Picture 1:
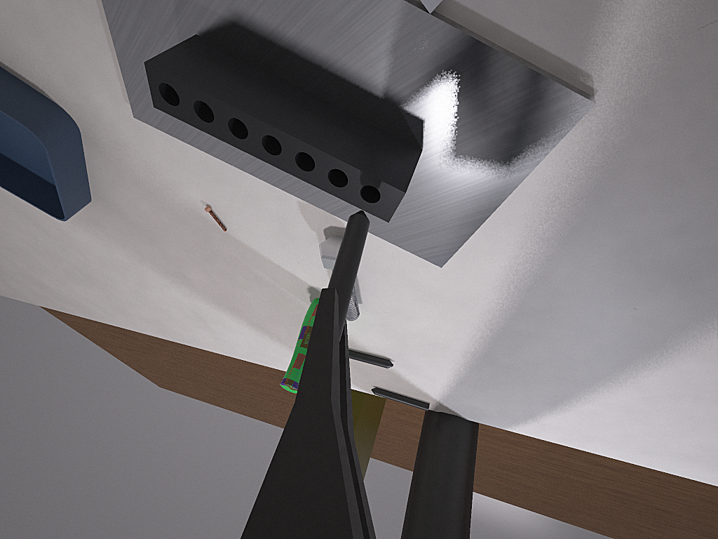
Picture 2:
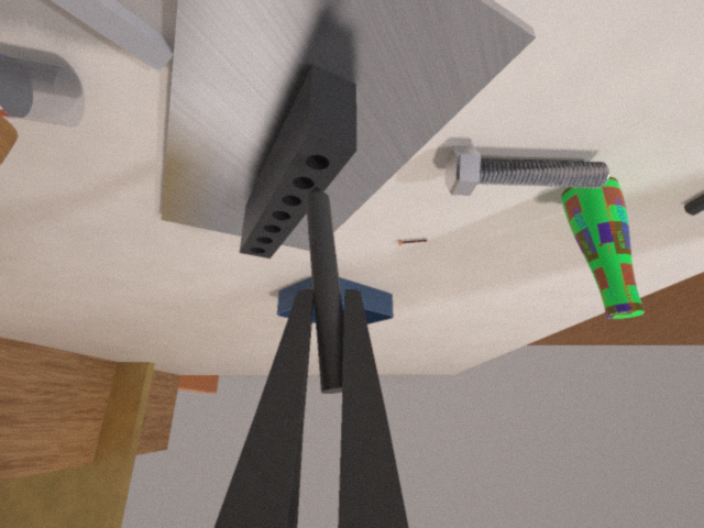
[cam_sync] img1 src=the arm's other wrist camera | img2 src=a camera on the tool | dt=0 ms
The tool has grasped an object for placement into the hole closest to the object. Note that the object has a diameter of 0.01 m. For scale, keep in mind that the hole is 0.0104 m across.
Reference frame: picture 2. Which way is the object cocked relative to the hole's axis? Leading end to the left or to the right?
left

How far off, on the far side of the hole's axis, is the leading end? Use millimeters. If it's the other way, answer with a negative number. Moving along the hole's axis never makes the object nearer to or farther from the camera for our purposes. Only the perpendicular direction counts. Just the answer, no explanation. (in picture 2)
0

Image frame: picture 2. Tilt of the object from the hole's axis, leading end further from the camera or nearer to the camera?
further
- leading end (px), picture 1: [361, 211]
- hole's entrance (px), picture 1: [370, 194]
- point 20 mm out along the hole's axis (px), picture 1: [357, 221]
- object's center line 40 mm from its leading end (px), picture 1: [341, 284]
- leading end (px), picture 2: [316, 188]
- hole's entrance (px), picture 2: [317, 162]
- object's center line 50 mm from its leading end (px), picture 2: [327, 296]
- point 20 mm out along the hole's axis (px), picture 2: [315, 201]
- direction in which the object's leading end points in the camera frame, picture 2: [-0.13, -0.88, 0.46]
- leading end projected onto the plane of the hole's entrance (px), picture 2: [317, 162]
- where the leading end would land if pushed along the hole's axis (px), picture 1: [370, 194]
